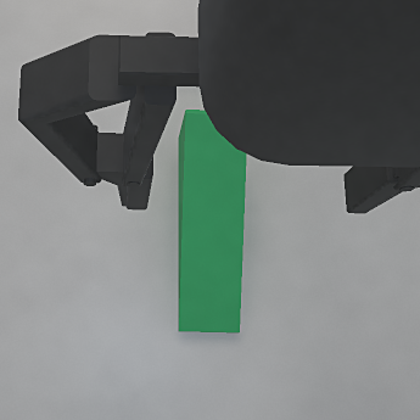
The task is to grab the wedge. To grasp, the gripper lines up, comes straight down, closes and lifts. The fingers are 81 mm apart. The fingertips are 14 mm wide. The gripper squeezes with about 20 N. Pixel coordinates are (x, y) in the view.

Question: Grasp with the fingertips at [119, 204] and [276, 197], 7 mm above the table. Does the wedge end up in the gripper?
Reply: Yes.
